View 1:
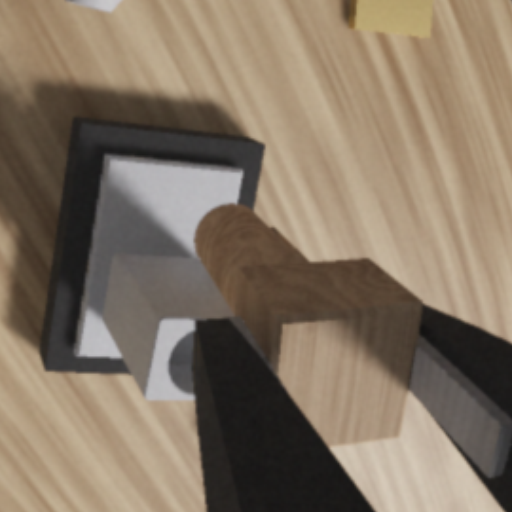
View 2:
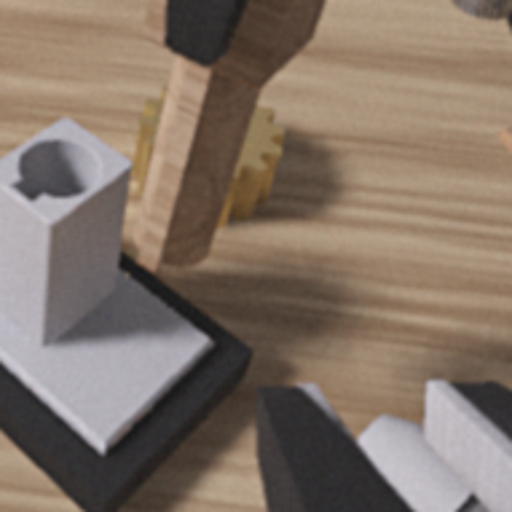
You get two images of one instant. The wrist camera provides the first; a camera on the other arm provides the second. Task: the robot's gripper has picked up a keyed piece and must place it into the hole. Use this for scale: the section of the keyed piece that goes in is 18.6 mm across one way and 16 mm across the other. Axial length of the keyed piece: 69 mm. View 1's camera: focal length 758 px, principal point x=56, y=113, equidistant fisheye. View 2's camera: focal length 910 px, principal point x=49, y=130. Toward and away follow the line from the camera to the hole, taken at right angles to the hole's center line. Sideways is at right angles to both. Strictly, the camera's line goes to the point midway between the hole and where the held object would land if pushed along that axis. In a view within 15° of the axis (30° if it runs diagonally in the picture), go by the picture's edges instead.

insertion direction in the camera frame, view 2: [-0.04, 0.73, 0.68]
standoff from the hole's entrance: 1.2 mm
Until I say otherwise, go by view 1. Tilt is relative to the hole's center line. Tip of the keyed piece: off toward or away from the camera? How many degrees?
Away, 5°
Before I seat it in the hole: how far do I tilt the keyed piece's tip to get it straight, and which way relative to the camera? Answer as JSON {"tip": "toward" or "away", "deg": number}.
{"tip": "toward", "deg": 5}
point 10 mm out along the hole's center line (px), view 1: x=220, y=380
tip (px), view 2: x=171, y=239
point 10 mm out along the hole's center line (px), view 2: x=62, y=134
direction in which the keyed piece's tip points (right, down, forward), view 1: [-0.03, -0.14, 0.99]
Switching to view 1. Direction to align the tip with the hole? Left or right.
left
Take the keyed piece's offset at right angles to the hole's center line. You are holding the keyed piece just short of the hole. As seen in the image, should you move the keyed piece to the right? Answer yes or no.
No
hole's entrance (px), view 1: x=205, y=361
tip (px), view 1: x=228, y=237
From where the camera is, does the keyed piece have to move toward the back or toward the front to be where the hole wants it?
back
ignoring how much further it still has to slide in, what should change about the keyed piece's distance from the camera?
make it farther
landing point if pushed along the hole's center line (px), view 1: x=226, y=236
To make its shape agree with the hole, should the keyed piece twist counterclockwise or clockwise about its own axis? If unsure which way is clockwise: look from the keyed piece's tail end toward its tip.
clockwise
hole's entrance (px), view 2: x=59, y=167
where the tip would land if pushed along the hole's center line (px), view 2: x=171, y=243
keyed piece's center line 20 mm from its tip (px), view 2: x=193, y=164
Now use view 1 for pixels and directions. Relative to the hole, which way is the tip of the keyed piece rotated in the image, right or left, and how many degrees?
Right, 6 degrees
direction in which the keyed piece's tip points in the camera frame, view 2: [-0.12, 0.79, 0.60]
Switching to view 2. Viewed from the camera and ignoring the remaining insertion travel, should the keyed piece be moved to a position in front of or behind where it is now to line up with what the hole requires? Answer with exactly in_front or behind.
behind
